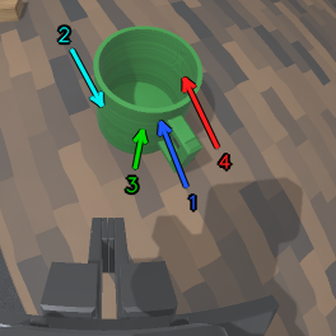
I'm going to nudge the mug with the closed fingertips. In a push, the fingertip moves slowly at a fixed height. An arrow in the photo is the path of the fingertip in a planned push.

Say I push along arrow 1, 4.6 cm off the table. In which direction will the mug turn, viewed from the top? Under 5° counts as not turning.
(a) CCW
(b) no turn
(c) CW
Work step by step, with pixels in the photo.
The push goes from (186, 186) to (161, 123).
In the photo, it goes mostly up.
The center of mass is at (145, 102). Projected to the push's height, it's at (147, 93).
The push's line passes through the center of mass.
Pushing up, through the center of mass, slides it with almost no turn.
Answer: b
